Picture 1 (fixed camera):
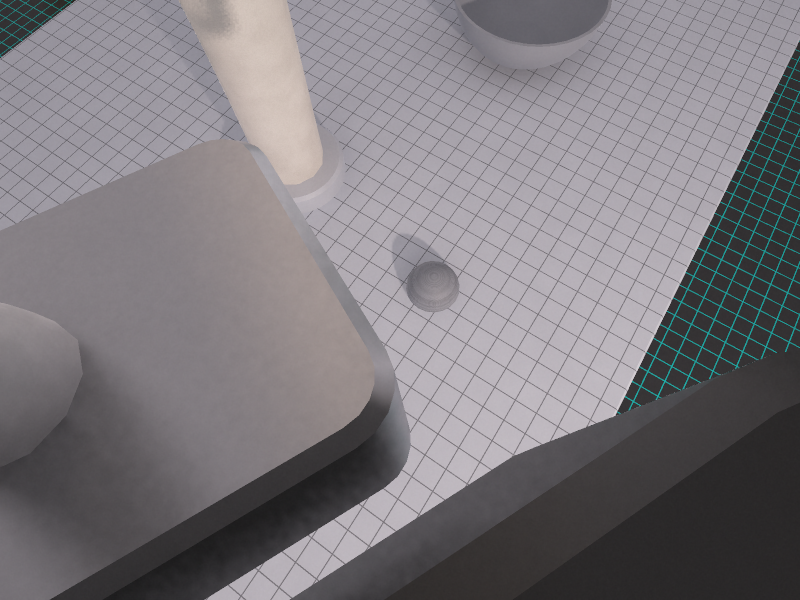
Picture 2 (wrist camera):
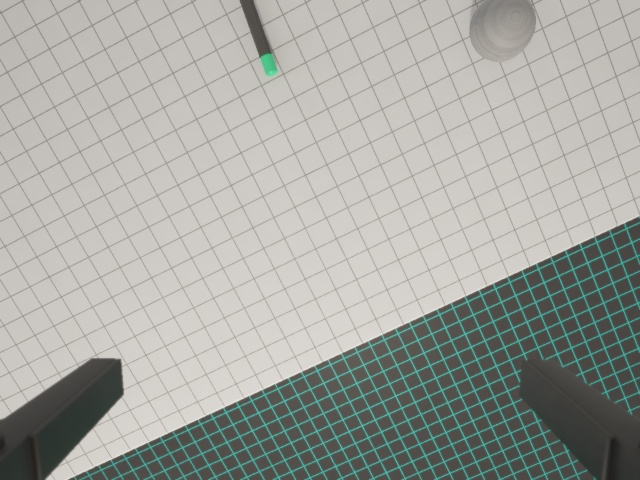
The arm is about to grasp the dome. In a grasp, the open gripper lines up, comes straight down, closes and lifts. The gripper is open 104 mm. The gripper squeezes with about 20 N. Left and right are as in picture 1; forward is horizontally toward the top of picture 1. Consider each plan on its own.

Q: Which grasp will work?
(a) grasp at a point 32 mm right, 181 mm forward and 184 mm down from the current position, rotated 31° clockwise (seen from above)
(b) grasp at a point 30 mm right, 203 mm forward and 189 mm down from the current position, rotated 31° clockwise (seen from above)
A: (b)
